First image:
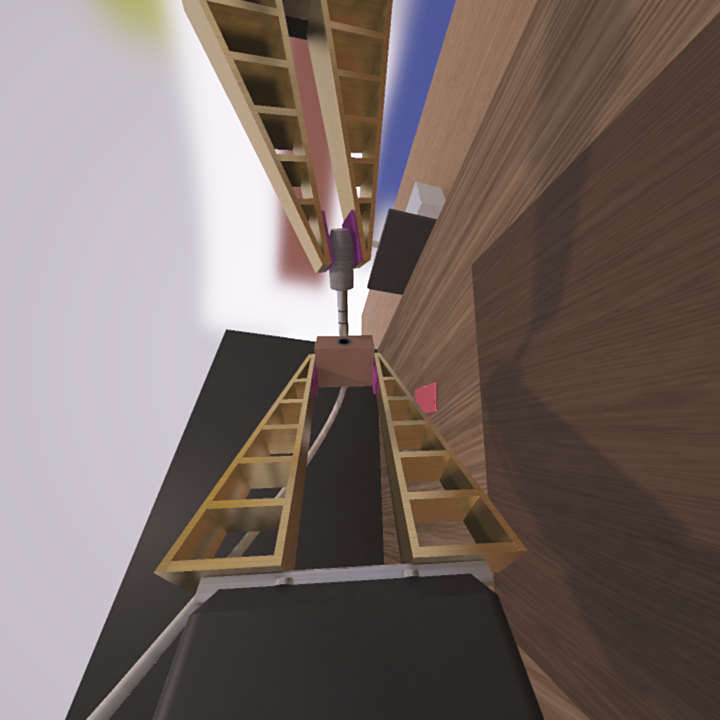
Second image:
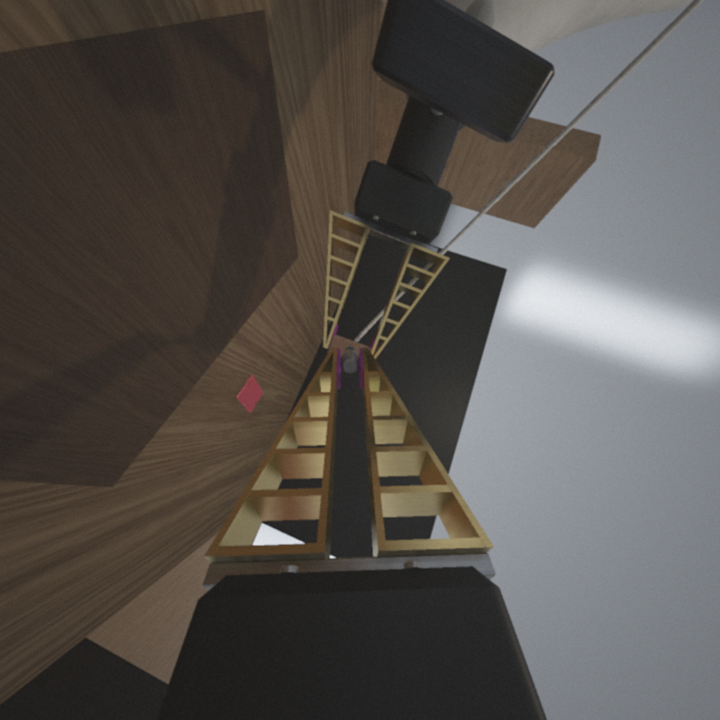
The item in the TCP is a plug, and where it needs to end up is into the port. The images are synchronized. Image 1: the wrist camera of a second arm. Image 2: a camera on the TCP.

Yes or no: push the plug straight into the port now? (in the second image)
Yes. It's lined up and straight, so slide it straight in.
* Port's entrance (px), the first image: [344, 341]
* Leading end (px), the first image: [343, 335]
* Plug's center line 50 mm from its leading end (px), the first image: [340, 247]
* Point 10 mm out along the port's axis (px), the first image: [343, 327]
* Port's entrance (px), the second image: [350, 351]
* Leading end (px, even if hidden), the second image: [349, 351]
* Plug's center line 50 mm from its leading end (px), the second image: [349, 363]
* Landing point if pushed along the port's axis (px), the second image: [349, 351]
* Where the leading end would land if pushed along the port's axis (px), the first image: [344, 341]
